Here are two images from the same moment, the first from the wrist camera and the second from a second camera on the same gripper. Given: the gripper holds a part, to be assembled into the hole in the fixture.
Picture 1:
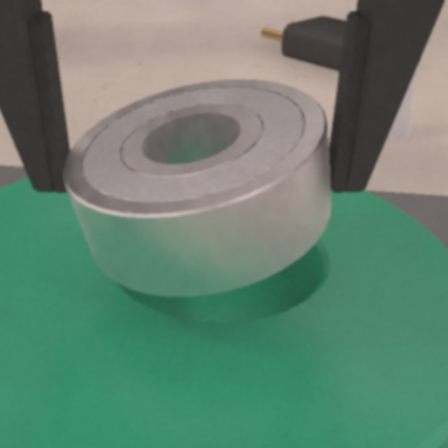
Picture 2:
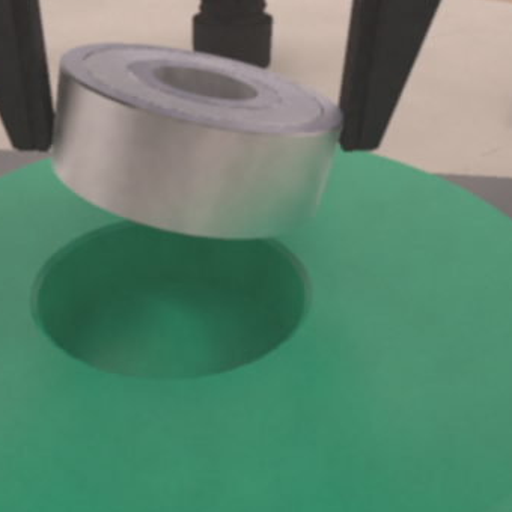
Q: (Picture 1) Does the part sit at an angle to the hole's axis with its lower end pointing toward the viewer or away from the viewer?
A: away
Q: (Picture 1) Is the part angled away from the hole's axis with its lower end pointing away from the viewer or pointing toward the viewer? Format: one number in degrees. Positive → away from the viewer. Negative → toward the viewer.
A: +5
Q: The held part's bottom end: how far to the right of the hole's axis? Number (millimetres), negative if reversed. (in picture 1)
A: -2
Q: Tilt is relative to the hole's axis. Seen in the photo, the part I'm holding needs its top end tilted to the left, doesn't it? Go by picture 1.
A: No
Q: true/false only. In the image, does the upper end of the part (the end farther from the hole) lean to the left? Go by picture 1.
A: true
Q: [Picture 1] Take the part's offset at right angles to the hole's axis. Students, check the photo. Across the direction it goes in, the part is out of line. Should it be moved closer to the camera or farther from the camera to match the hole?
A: Farther
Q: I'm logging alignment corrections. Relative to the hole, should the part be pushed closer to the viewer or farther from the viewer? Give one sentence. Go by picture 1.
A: It should be pushed farther from the viewer.
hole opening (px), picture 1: [218, 253]
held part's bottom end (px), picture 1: [207, 215]
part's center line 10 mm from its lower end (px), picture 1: [193, 150]
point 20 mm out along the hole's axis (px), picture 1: [222, 133]
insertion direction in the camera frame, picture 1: [-0.01, 0.78, 0.63]
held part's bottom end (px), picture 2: [186, 175]
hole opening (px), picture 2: [171, 283]
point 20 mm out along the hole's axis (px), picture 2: [166, 135]
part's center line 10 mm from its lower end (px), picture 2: [201, 98]
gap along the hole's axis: 11 mm
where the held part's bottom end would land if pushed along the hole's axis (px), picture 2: [187, 250]
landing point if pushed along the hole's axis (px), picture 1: [206, 281]
